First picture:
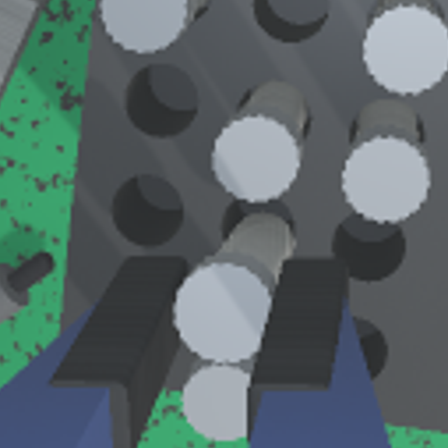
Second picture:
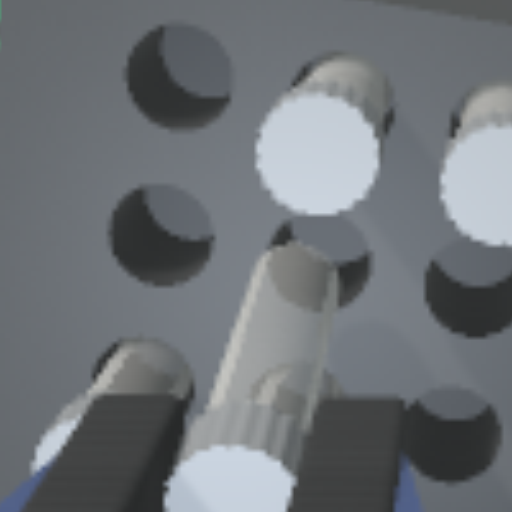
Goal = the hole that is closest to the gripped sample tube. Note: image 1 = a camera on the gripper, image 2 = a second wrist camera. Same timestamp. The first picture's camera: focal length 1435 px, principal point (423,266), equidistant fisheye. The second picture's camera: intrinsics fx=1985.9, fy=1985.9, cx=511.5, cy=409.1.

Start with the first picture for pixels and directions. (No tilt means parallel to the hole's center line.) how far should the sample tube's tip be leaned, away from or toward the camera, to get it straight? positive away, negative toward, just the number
-6°
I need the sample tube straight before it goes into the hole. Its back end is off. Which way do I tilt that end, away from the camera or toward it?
Away from the camera.
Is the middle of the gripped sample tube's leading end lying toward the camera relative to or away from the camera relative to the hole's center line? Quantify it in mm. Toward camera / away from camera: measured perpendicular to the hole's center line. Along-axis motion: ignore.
Toward, 1 mm
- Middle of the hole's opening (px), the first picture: (257,228)
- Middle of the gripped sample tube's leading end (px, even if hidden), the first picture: (263,242)
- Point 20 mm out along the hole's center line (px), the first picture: (244,268)
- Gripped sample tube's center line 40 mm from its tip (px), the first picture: (232,297)
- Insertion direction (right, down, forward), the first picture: [-0.02, -0.28, 0.96]
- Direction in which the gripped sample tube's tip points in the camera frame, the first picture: [-0.02, -0.17, 0.99]
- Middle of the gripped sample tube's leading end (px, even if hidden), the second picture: (296,281)
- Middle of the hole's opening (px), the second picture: (319,261)
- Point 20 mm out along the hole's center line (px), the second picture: (300,312)
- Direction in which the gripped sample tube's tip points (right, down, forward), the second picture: [0.00, -0.41, 0.91]
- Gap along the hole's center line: 8 mm
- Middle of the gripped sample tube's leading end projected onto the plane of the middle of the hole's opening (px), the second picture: (304,262)
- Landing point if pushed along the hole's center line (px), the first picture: (268,227)
